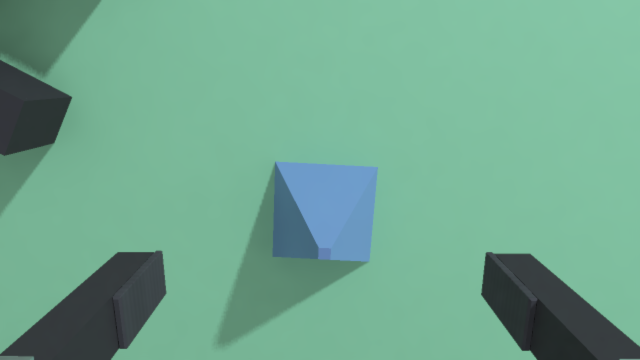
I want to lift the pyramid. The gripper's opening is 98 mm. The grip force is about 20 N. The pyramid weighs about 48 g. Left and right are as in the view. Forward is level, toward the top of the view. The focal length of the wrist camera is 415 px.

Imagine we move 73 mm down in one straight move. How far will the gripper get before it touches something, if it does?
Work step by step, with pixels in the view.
Path of the gripper's tip: [323, 272] to [322, 202]
Height above the table: 91 mm to 18 mm
Nothing is in the way.
Answer: All the way

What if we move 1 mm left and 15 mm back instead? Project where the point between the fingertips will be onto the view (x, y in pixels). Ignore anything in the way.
[320, 315]

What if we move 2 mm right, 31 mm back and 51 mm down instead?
[328, 285]

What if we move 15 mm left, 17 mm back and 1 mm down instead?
[277, 320]

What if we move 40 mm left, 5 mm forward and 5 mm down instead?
[199, 251]

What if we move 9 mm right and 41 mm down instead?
[345, 225]

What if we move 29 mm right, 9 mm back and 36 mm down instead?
[395, 251]
